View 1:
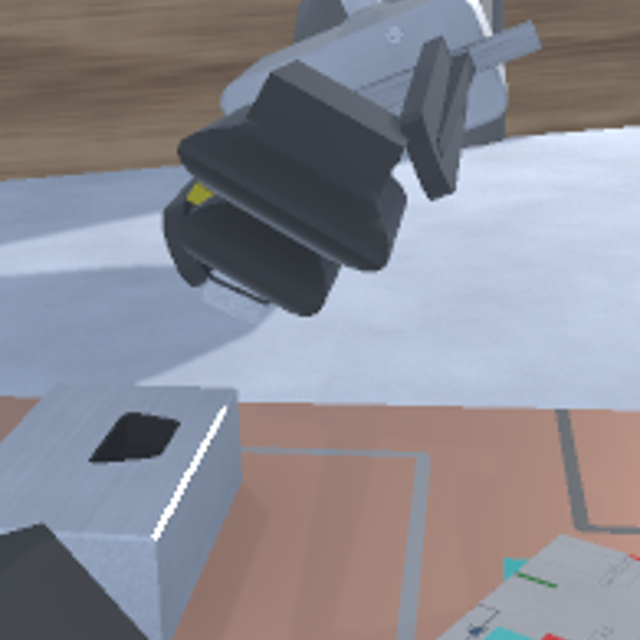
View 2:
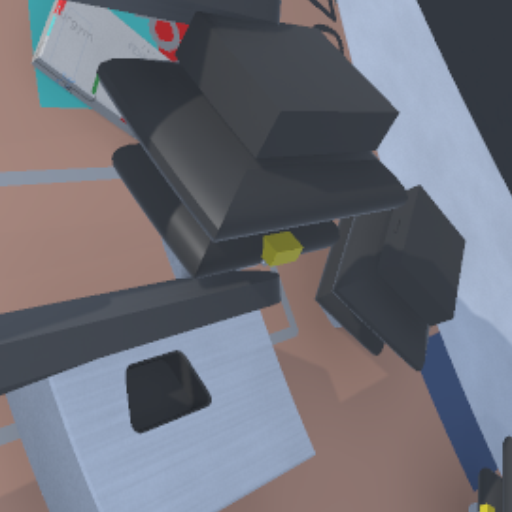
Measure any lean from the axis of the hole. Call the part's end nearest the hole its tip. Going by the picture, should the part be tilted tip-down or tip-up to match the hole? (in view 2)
tip-up
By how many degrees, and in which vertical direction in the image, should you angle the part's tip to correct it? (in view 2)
31° up
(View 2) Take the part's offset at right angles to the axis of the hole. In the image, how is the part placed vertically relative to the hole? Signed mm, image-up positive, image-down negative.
+23.3 mm
